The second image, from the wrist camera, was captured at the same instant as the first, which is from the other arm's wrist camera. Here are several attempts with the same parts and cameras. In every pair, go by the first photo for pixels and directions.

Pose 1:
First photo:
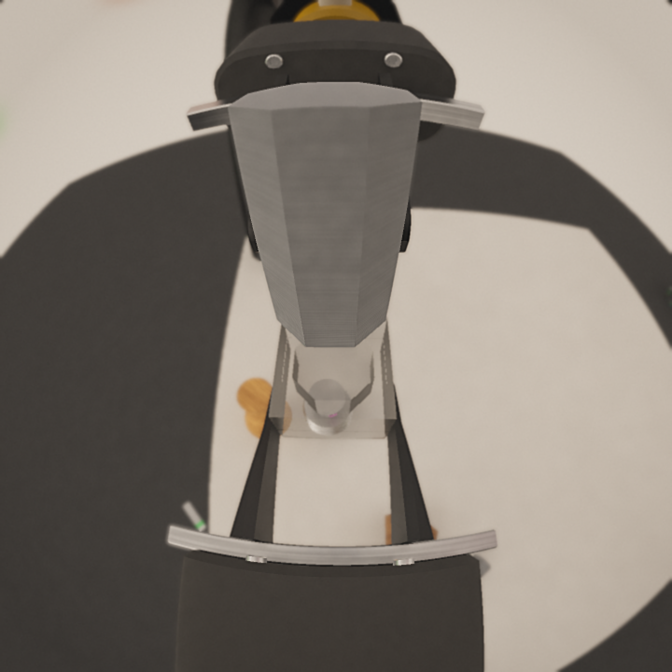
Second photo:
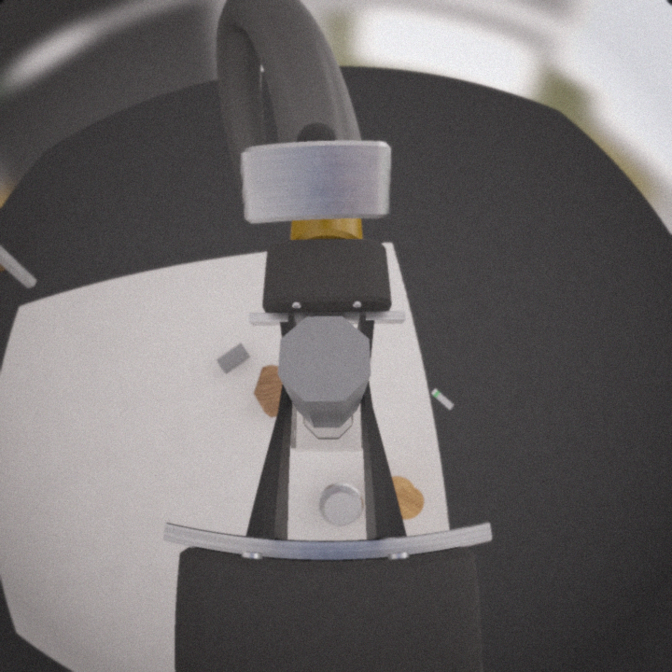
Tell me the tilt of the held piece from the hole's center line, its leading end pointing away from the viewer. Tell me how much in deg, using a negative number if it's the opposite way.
0
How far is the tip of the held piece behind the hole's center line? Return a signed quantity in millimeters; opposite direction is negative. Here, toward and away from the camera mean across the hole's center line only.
0.0
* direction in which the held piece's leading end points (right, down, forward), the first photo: [0.01, 0.55, 0.84]

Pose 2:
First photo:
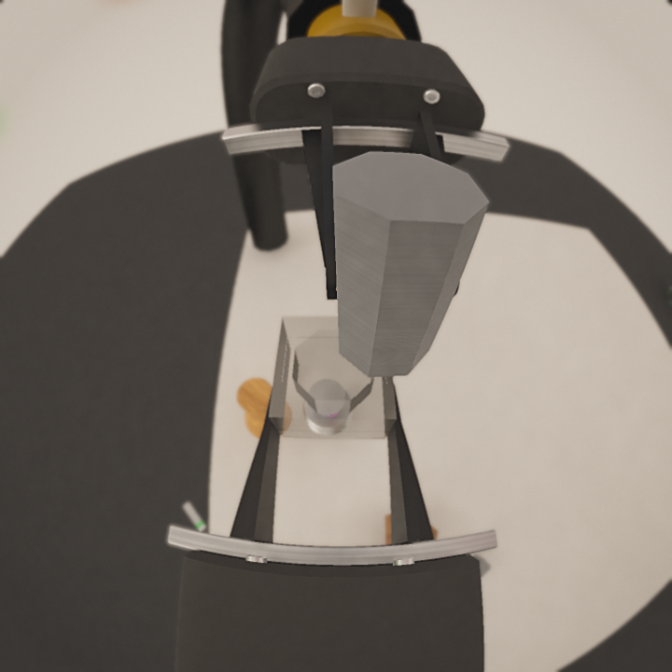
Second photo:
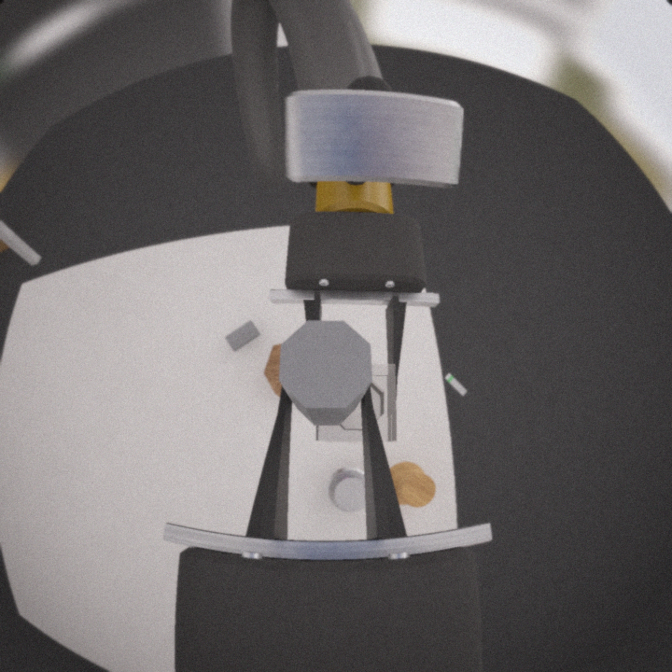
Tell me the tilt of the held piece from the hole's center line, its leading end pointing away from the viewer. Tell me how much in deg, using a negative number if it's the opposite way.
1
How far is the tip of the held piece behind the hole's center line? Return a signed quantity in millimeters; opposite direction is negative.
1.9
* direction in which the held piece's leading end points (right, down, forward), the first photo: [0.03, 0.53, 0.85]

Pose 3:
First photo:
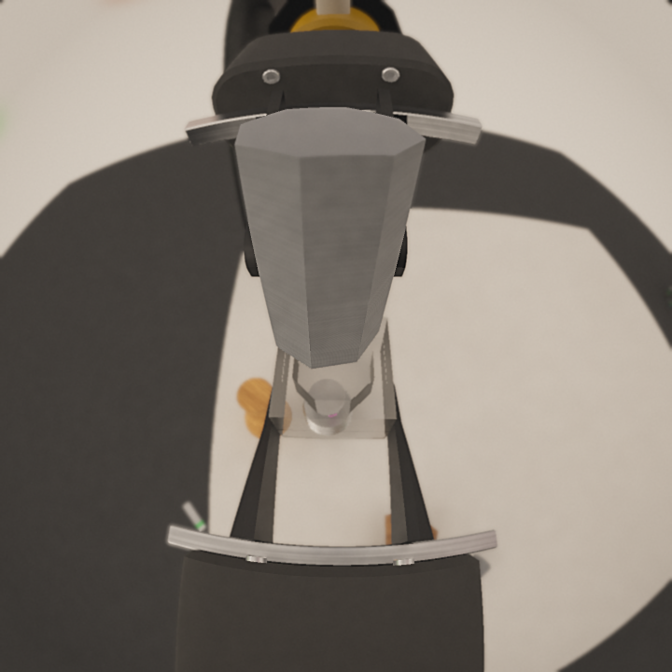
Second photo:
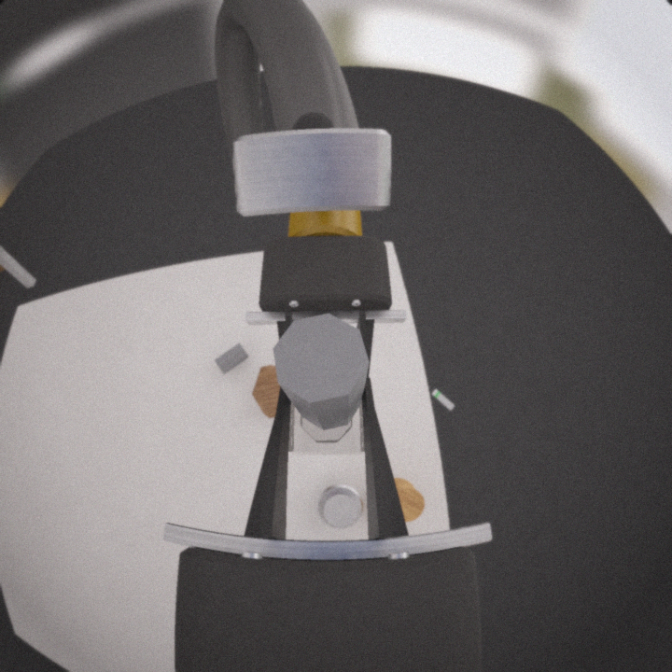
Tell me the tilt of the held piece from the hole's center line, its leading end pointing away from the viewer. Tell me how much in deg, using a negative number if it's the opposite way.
1
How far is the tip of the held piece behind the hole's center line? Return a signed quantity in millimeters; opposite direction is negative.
-1.8
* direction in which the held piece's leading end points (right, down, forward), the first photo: [-0.03, 0.54, 0.84]

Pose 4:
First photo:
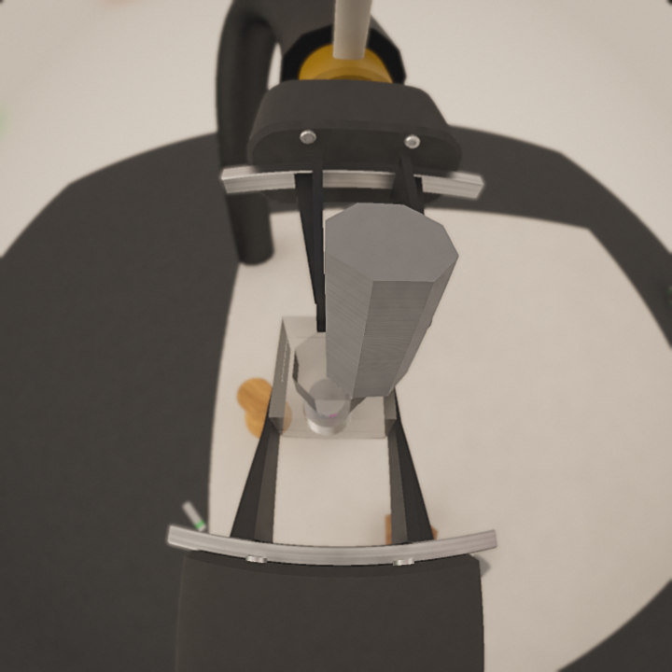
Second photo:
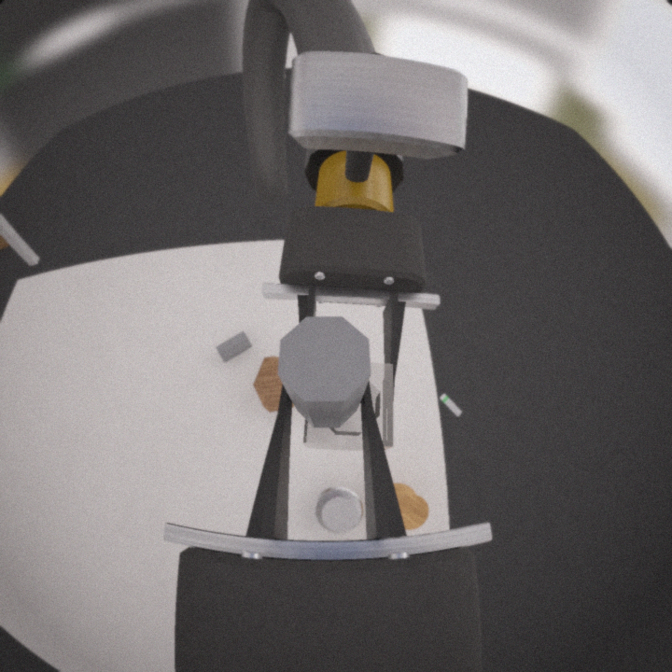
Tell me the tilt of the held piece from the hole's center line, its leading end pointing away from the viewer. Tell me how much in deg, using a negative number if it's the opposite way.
-1
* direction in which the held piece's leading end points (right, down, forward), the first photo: [-0.02, 0.56, 0.83]

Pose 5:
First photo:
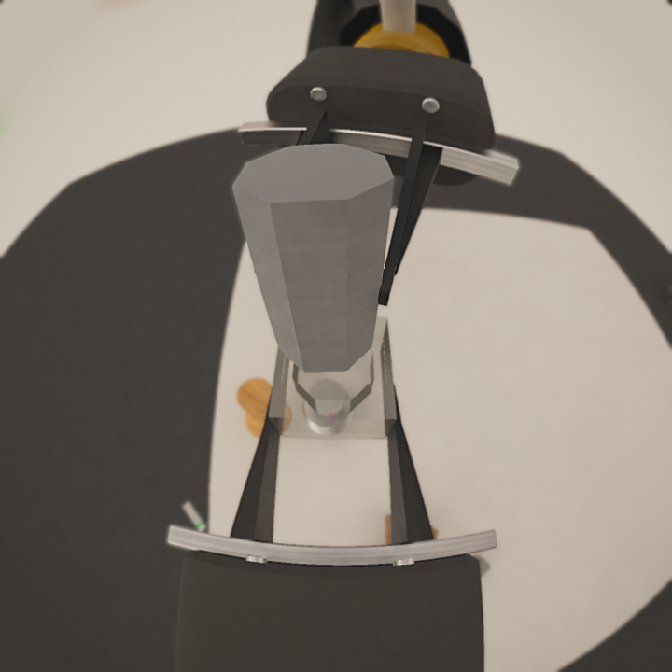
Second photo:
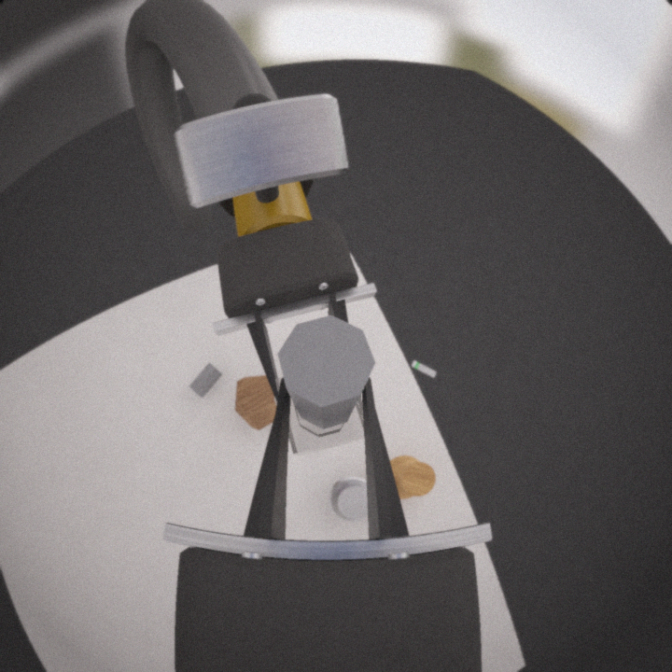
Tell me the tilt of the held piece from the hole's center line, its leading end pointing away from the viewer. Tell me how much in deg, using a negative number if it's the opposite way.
-1
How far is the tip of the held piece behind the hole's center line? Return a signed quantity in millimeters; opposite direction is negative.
0.8
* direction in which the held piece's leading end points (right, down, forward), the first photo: [0.02, 0.56, 0.83]

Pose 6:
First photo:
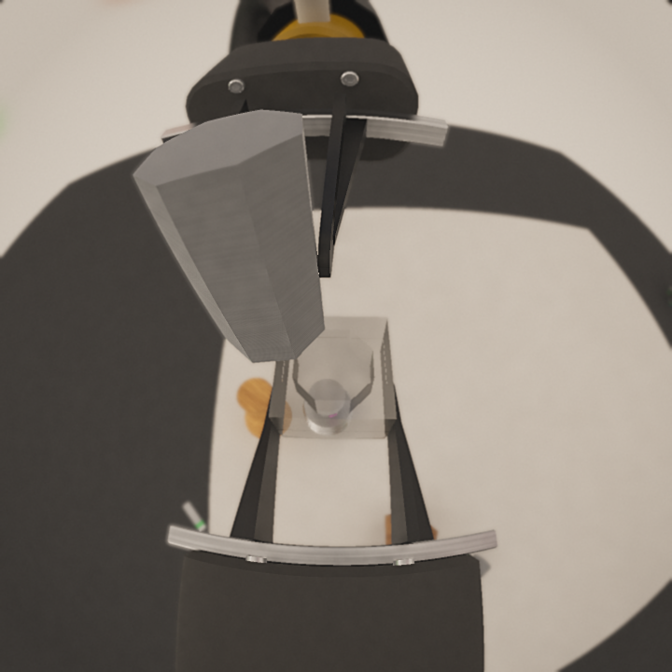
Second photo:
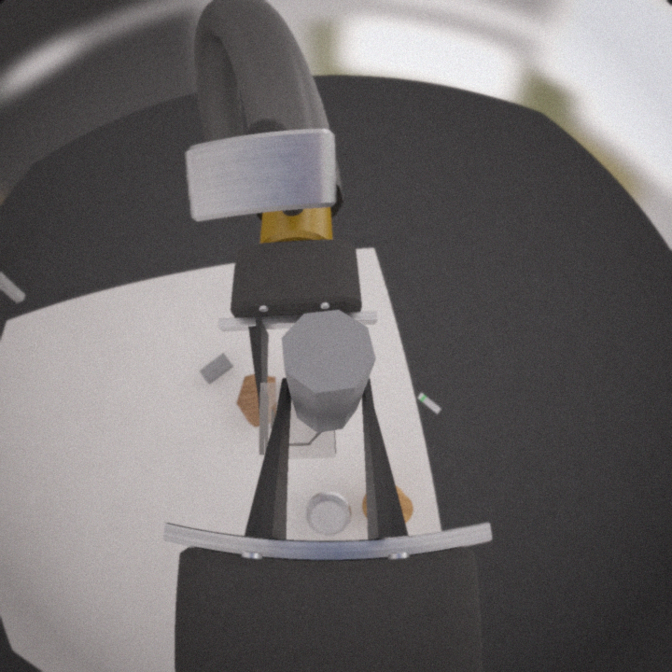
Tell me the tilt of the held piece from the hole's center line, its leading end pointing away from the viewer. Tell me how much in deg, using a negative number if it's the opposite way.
3
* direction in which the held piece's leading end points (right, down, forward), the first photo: [0.04, 0.50, 0.86]
